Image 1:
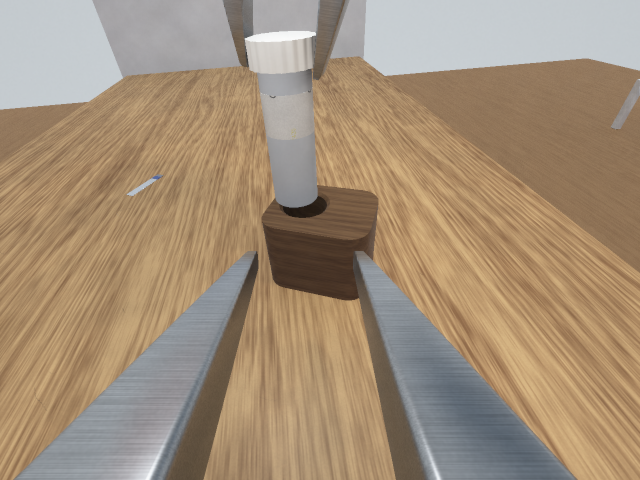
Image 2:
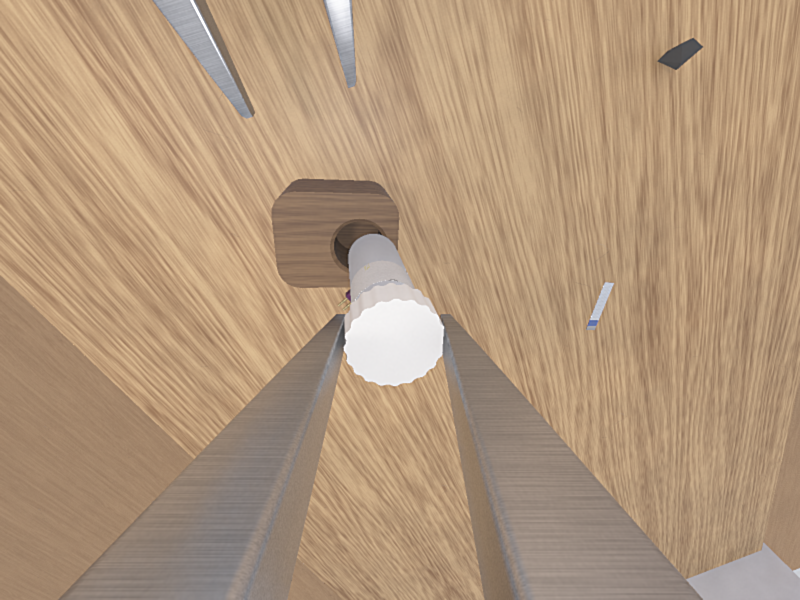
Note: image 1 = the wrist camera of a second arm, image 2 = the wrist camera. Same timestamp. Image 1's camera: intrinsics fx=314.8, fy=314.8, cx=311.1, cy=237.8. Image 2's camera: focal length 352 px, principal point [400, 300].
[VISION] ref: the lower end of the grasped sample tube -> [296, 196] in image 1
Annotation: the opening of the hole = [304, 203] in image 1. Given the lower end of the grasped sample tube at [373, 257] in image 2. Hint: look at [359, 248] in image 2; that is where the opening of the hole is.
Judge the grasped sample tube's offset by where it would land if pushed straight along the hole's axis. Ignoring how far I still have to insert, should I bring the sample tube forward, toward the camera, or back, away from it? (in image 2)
I should bring it forward.

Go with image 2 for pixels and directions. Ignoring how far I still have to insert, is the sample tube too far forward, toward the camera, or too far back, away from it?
It's too far back.
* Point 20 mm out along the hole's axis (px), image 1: [302, 175]
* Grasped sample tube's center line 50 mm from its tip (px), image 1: [289, 121]
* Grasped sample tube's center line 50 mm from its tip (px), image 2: [382, 294]
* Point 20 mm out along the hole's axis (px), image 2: [361, 260]
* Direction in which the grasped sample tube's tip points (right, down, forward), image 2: [-0.15, -0.44, 0.89]
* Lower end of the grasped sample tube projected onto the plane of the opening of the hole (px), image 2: [373, 257]
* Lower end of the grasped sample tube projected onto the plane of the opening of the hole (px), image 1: [296, 197]
